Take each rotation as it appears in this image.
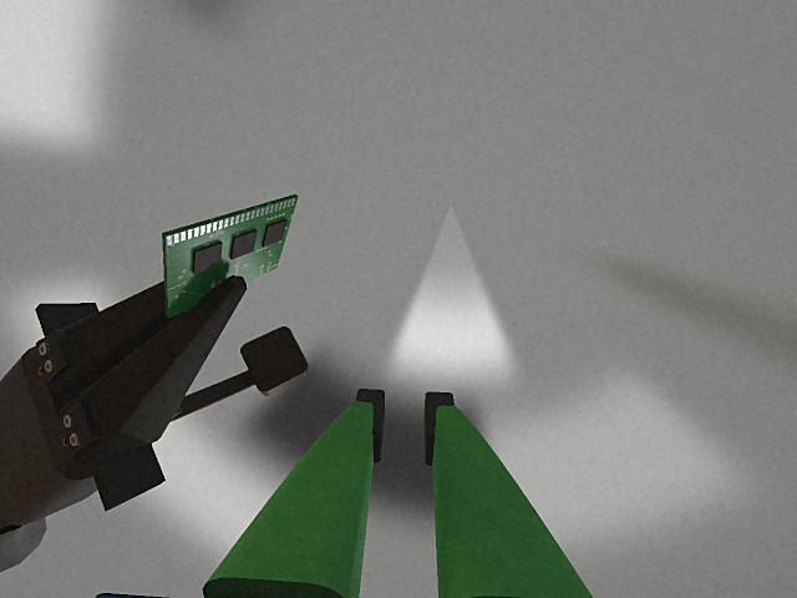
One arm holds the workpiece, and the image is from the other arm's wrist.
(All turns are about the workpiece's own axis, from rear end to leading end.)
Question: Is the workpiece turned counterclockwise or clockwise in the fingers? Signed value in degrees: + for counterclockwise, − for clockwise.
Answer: 12.8
